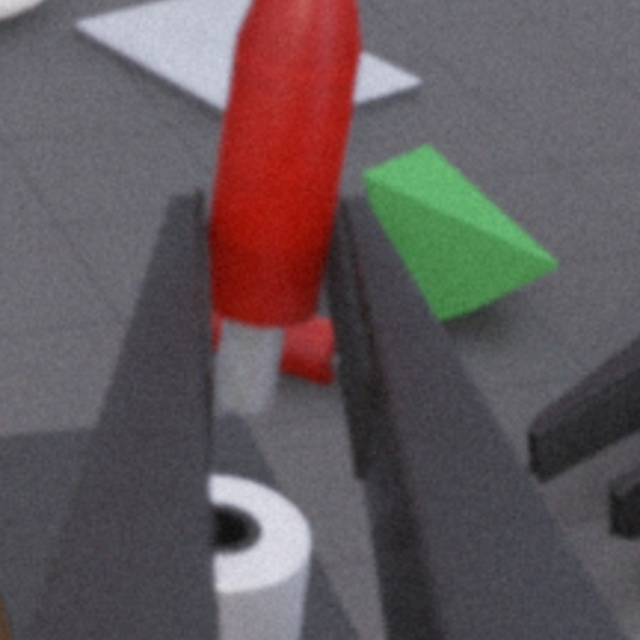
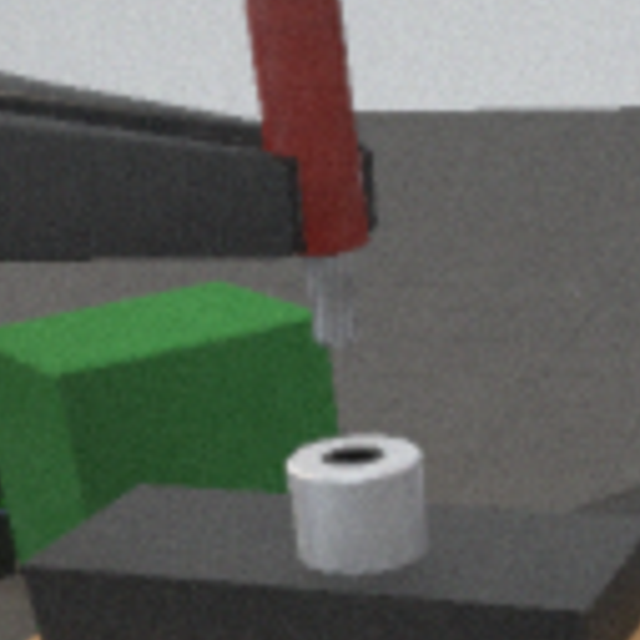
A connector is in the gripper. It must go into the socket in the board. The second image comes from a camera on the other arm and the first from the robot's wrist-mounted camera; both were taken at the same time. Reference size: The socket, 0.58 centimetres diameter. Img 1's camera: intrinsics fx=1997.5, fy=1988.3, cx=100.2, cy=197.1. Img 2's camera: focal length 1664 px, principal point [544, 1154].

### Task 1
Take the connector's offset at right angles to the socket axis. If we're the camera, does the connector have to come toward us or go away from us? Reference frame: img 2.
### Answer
away from us

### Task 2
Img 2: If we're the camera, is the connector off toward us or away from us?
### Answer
toward us

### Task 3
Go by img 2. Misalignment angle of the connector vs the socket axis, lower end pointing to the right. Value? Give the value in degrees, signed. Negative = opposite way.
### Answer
1

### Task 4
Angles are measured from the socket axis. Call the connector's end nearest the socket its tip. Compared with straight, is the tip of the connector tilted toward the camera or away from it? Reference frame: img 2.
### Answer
The tip is tilted 3° away from the camera.

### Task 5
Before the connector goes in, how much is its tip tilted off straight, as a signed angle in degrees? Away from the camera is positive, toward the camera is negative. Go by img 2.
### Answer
+3°
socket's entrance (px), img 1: [218, 528]
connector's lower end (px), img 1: [242, 402]
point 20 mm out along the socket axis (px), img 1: [235, 346]
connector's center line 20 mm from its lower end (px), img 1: [272, 207]
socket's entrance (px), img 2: [353, 456]
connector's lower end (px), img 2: [338, 342]
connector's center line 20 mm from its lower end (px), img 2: [313, 157]
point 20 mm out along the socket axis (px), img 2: [334, 285]
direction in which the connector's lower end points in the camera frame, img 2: [0.06, 0.74, 0.67]
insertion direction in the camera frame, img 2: [0.04, 0.77, 0.64]
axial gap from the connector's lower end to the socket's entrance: 13.8 mm
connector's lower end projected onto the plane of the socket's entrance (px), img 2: [351, 459]
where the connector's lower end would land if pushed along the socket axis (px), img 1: [229, 526]

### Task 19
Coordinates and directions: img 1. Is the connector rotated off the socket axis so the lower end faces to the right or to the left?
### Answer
left

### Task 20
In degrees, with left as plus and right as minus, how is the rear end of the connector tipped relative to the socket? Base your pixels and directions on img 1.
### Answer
-3°

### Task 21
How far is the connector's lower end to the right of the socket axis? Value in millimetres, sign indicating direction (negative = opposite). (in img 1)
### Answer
1.1

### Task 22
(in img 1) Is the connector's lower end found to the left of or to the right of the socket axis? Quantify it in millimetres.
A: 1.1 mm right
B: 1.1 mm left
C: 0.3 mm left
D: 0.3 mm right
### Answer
A
